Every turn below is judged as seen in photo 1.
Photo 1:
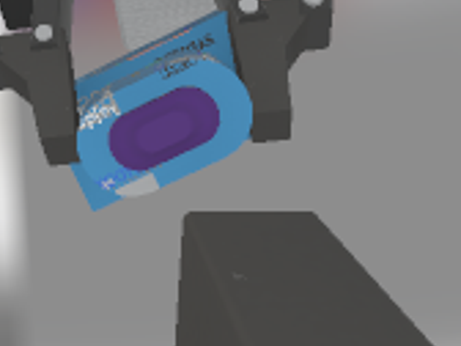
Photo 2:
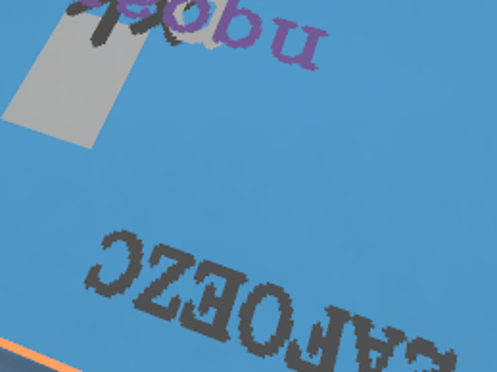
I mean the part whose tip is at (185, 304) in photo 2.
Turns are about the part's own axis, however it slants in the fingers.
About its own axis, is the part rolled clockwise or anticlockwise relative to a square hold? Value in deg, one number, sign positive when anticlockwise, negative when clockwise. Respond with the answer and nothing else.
19
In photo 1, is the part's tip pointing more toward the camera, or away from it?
toward
